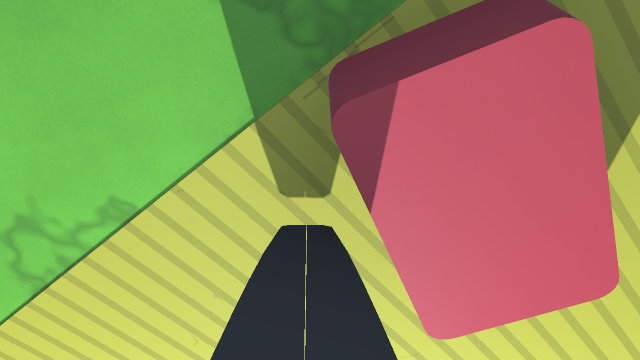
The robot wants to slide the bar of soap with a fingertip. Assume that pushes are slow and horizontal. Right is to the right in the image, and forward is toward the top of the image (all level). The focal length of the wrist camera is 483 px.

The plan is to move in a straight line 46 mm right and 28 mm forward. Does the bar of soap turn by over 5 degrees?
Yes
